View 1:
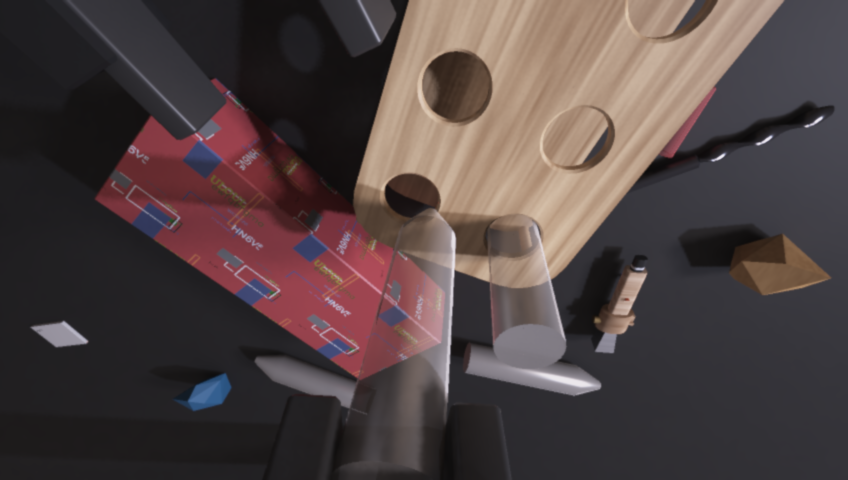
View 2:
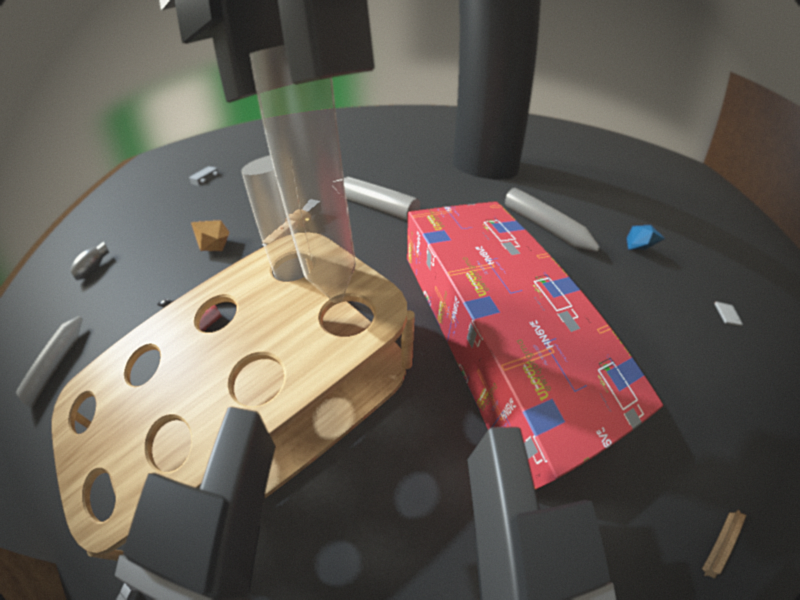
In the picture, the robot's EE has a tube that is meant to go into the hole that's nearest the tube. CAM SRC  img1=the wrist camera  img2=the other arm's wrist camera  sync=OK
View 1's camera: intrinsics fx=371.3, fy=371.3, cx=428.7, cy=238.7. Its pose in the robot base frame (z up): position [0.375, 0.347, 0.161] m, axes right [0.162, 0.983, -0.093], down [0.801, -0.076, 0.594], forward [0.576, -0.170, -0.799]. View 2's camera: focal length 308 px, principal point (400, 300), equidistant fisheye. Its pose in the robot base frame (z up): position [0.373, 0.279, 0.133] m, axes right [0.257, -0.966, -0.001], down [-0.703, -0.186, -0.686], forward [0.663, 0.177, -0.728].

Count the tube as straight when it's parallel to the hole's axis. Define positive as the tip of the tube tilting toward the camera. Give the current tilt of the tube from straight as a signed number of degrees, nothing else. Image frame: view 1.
-2
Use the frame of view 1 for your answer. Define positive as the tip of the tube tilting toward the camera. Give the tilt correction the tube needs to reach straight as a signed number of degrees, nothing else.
2
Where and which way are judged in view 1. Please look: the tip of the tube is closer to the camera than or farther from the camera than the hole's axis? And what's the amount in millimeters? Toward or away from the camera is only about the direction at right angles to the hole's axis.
3.7 mm farther
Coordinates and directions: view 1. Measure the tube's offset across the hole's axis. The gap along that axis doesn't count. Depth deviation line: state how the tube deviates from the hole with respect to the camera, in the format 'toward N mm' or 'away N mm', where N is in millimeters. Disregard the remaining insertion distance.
away 3.7 mm
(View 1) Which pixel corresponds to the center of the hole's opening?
(410, 200)
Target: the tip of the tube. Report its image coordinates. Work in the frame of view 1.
(430, 213)
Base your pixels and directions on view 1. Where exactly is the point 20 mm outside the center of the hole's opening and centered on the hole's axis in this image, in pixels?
(401, 232)
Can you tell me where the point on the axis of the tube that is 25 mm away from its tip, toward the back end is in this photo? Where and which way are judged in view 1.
(424, 254)
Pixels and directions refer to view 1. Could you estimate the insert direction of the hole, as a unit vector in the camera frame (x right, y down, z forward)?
[0.09, -0.59, 0.80]
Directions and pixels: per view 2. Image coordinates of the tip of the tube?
(337, 298)
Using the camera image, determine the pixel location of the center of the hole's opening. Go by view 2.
(347, 313)
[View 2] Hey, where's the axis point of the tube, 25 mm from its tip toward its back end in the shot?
(325, 249)
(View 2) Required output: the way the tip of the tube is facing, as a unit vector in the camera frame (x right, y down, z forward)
[0.02, 0.66, 0.75]
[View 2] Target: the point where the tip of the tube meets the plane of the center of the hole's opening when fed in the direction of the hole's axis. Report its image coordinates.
(337, 298)
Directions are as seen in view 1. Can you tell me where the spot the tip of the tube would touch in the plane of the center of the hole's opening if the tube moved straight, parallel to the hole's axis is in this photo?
(431, 213)
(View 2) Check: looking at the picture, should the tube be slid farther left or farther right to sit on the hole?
Farther right
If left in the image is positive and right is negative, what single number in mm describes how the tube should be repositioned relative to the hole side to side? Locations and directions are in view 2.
-2.5 mm
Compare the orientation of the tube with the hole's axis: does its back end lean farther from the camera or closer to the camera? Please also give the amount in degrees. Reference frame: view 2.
1 degree closer
